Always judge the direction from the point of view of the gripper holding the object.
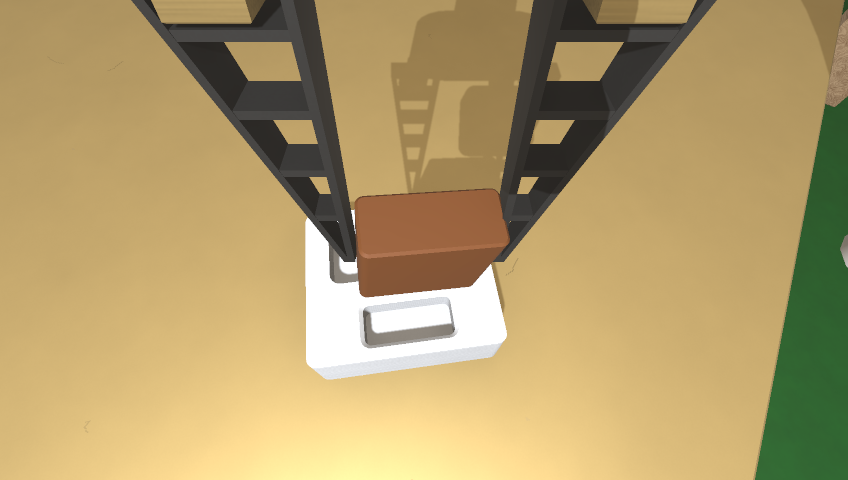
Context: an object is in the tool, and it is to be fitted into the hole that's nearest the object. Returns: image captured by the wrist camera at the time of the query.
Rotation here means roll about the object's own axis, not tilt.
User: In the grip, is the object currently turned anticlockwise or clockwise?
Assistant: Anticlockwise

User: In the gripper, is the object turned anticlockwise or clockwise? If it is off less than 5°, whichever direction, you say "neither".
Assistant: Anticlockwise

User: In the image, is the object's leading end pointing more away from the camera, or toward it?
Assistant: Away
